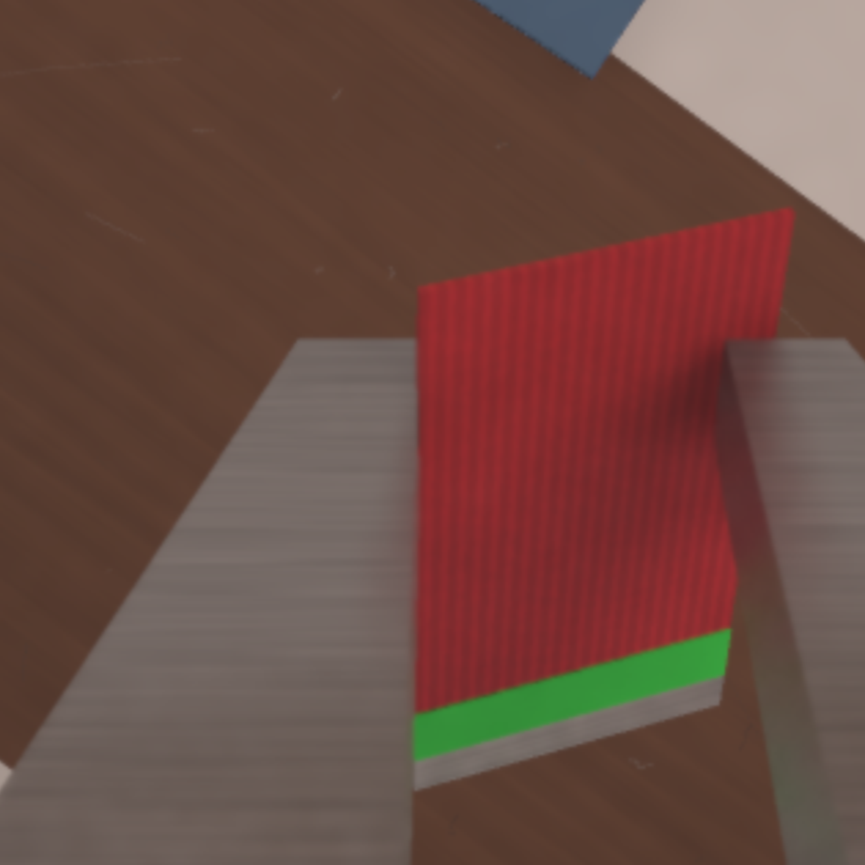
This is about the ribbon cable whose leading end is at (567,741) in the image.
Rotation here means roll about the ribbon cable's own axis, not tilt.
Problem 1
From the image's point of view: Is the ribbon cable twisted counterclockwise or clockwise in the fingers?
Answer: Counterclockwise
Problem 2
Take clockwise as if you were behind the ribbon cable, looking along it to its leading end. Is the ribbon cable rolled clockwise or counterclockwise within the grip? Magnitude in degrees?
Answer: Counterclockwise, 19°
